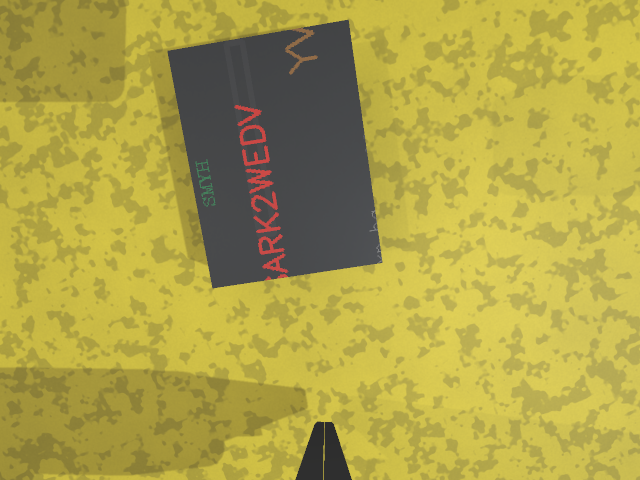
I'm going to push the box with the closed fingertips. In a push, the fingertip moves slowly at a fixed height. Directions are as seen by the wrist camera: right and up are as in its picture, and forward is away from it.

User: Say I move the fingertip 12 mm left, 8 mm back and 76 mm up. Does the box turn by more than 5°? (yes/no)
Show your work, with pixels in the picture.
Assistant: The push goes from (324, 428) to (285, 195).
In the picture, it goes mostly up.
The center of mass is at (281, 163).
The push's line passes through the center of mass.
Pushing up, through the center of mass, slides it with almost no turn.
Answer: no
